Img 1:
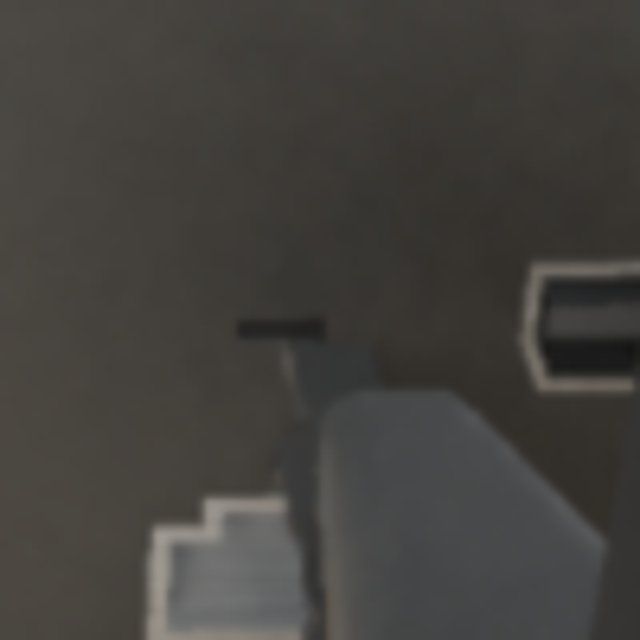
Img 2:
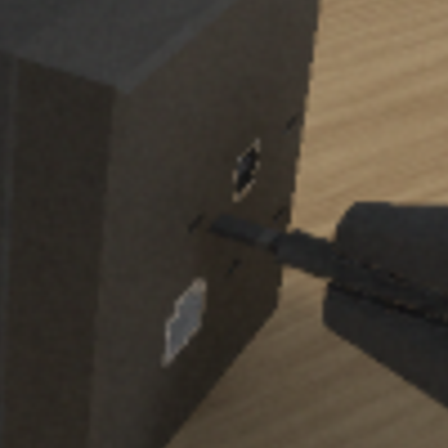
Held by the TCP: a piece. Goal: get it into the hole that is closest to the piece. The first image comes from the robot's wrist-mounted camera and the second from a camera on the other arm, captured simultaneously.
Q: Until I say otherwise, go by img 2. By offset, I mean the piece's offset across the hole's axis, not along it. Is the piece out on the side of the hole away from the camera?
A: Yes
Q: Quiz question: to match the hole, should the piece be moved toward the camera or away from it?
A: Toward it
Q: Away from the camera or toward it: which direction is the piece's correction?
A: Toward the camera.
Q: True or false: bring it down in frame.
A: True
